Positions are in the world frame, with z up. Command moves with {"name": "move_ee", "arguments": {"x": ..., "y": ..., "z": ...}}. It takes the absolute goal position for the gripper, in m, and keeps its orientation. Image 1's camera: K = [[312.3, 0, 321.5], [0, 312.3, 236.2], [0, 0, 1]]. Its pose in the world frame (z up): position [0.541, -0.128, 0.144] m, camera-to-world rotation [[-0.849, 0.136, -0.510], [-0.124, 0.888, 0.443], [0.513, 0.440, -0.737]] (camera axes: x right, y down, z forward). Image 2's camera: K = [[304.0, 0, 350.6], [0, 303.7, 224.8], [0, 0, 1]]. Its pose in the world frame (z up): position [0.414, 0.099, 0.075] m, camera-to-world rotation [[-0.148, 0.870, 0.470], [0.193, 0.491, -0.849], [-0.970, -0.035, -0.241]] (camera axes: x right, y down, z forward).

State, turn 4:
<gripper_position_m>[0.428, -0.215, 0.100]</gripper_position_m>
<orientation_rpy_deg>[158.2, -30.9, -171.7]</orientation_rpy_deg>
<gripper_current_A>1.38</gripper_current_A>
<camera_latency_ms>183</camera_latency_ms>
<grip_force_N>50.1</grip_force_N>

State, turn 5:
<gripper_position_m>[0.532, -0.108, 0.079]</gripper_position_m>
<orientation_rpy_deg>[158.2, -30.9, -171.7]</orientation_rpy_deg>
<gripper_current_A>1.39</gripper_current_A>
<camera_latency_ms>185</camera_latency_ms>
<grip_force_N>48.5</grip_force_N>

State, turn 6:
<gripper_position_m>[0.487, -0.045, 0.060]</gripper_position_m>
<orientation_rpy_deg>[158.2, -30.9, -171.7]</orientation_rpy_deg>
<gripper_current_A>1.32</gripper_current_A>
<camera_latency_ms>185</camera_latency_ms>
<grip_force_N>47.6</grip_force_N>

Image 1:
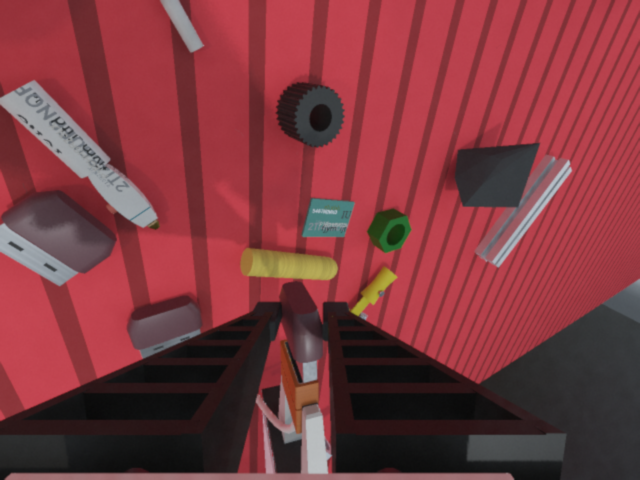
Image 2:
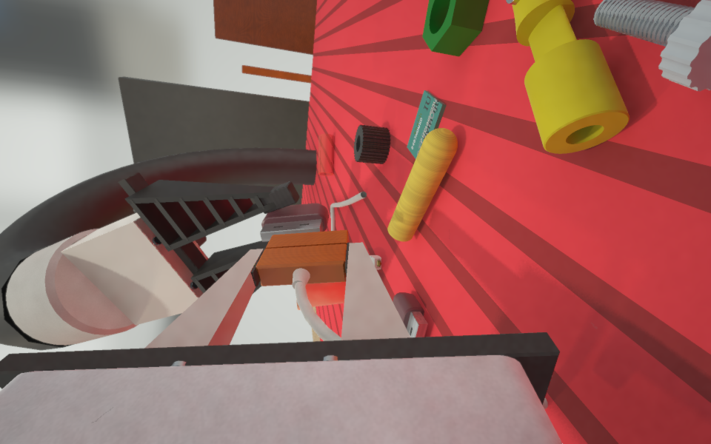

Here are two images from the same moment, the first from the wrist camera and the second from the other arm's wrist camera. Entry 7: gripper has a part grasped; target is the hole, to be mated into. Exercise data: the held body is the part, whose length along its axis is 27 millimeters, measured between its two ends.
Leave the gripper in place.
{"name": "move_ee", "arguments": {"x": 0.487, "y": -0.045, "z": 0.060}}

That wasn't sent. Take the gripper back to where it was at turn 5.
{"name": "move_ee", "arguments": {"x": 0.532, "y": -0.108, "z": 0.079}}

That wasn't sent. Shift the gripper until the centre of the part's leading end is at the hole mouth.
{"name": "move_ee", "arguments": {"x": 0.483, "y": -0.033, "z": 0.052}}
